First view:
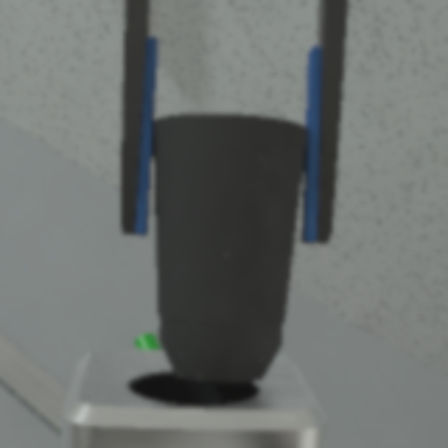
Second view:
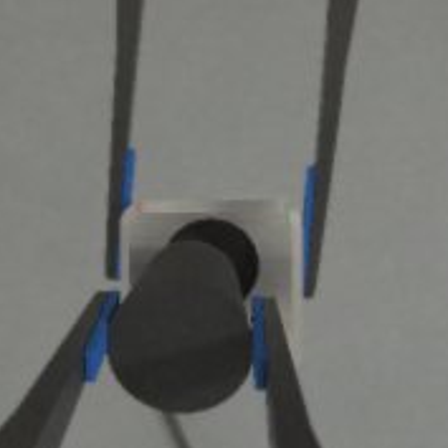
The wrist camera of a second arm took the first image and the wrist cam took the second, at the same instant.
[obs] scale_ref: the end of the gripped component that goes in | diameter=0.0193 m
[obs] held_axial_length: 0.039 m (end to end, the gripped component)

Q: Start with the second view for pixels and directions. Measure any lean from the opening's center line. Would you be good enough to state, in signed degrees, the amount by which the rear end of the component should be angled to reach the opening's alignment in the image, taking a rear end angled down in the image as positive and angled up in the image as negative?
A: -8.8°
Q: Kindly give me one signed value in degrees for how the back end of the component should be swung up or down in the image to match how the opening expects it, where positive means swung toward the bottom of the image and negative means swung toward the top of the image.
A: -8.8°
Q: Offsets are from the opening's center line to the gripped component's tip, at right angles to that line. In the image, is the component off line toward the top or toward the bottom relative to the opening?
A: Toward the bottom
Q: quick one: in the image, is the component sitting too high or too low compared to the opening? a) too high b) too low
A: b
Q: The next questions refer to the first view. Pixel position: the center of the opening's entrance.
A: (193, 387)
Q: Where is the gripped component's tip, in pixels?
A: (218, 376)
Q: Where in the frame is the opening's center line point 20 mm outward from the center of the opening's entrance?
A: (198, 259)
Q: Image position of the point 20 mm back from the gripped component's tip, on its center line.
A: (224, 249)
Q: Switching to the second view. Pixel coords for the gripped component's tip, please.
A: (191, 277)
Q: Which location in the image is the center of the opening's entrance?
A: (210, 265)
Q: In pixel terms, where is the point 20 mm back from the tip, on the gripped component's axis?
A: (186, 309)
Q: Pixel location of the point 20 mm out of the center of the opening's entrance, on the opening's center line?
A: (209, 280)
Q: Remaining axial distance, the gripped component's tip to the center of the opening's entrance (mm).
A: 1.2 mm
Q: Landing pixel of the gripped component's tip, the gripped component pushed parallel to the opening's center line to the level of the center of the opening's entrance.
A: (191, 276)
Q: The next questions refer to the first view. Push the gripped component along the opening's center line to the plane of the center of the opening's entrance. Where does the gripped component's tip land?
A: (218, 383)
